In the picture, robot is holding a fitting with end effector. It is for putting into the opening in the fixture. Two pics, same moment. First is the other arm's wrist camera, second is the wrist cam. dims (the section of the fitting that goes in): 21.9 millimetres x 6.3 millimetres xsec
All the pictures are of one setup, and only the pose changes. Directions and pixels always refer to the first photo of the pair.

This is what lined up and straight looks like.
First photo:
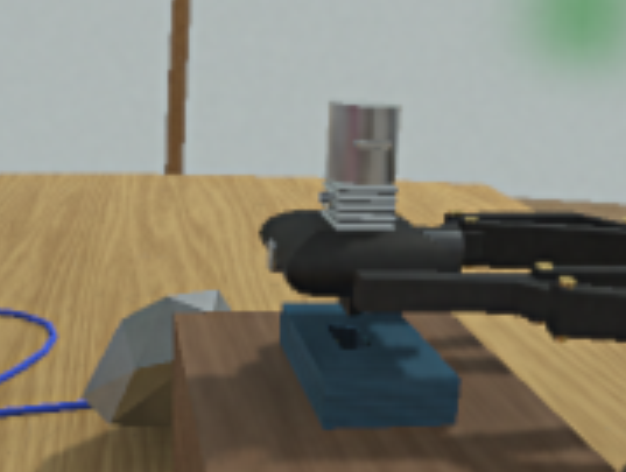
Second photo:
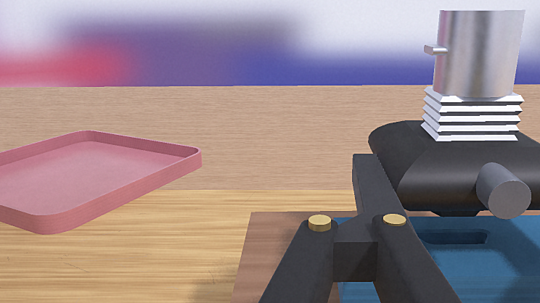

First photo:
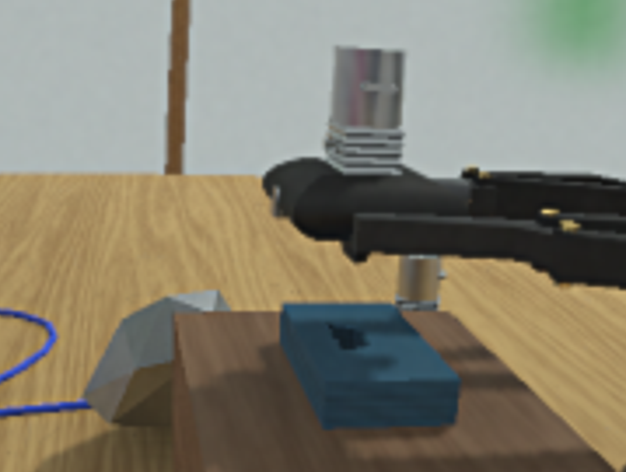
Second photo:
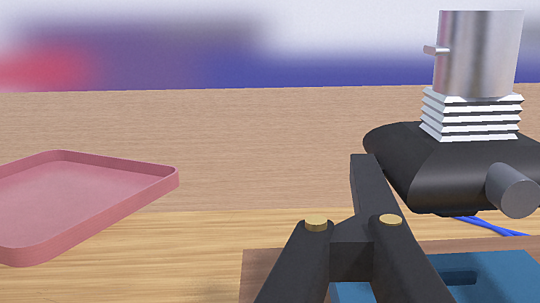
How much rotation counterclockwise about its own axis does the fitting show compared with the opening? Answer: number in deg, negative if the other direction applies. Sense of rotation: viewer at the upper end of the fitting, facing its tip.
1

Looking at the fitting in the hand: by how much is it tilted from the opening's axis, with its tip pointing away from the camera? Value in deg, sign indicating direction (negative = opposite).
0

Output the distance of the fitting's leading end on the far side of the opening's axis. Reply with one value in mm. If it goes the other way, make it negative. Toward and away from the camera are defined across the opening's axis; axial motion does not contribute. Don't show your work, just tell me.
0.5

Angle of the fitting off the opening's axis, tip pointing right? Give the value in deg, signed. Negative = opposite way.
0

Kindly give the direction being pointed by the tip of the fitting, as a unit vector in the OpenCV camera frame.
[-0.07, 0.94, 0.33]

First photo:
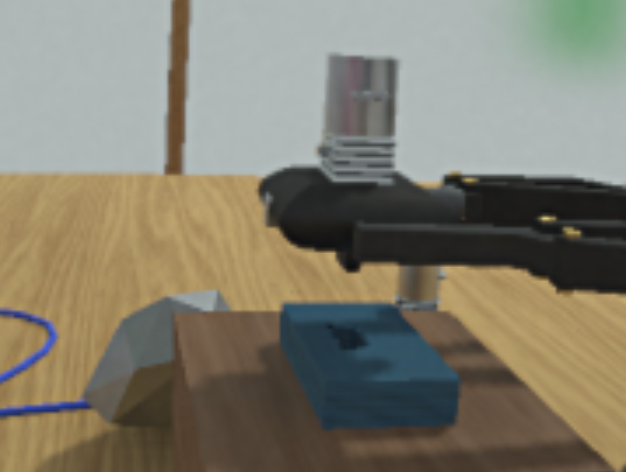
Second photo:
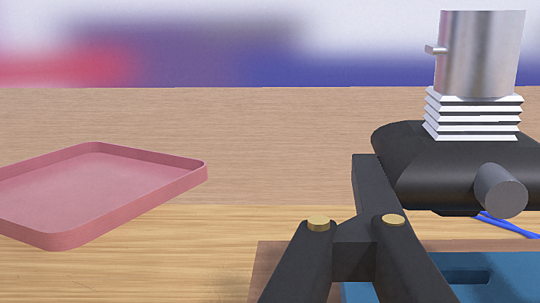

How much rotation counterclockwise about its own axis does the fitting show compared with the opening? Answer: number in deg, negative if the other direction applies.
-1

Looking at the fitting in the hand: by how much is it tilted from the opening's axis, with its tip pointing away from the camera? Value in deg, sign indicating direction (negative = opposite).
0

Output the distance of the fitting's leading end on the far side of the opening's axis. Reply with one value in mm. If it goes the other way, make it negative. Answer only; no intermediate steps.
-2.4

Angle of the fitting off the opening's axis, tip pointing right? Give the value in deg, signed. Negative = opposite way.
0

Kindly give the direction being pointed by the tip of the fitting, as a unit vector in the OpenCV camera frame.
[-0.07, 0.94, 0.33]
